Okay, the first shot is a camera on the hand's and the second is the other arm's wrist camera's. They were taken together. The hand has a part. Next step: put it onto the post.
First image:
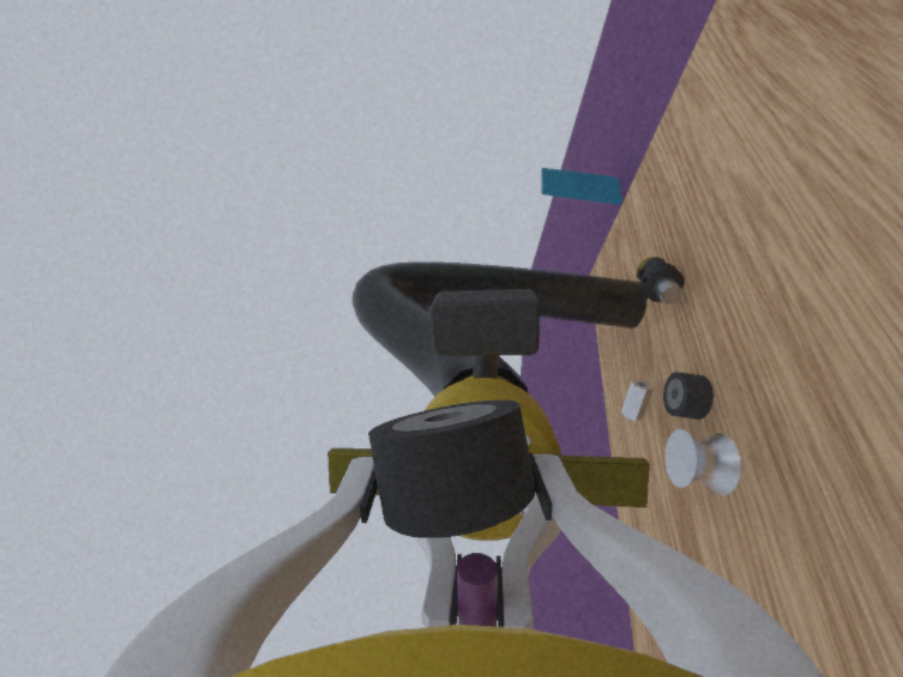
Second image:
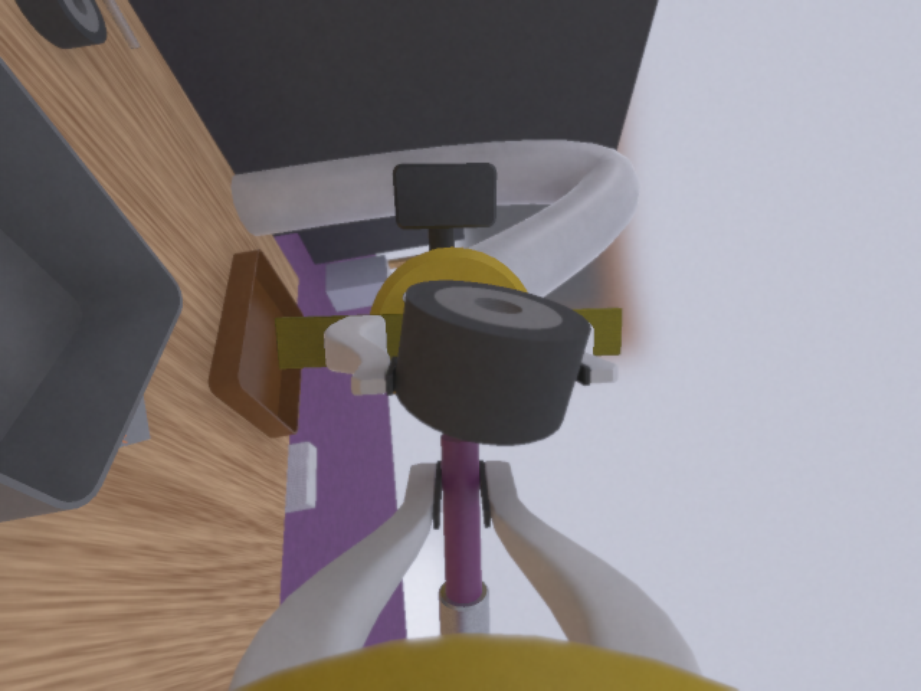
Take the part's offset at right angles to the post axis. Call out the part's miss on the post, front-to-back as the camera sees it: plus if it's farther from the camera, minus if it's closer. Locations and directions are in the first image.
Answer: +9 mm
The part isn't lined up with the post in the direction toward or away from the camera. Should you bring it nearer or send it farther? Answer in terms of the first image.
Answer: Nearer
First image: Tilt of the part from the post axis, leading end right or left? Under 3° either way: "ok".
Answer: Right
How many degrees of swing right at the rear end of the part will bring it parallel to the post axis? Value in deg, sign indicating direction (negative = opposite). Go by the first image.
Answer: 10
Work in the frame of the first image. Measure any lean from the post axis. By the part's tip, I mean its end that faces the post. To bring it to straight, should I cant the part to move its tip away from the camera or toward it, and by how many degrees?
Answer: Tip away from the camera, 16°
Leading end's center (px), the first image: (460, 501)
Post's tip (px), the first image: (477, 568)
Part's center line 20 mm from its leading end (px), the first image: (445, 423)
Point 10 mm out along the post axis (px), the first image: (477, 532)
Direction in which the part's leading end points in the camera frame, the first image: [0.18, 0.98, -0.03]
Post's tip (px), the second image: (459, 435)
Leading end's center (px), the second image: (478, 396)
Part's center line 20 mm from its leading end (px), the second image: (496, 313)
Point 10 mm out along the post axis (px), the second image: (458, 396)
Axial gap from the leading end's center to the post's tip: 12 mm
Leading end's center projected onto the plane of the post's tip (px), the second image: (479, 447)
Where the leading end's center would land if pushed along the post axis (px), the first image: (460, 541)
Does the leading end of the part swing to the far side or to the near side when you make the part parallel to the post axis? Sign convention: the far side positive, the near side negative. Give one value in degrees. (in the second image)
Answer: -15
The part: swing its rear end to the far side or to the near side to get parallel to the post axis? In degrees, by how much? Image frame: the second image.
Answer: Far side, 15°
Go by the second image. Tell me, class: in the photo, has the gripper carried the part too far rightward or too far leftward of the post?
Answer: It has carried it too far rightward.
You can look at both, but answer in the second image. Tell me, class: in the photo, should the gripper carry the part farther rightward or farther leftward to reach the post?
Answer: It should carry it farther leftward.
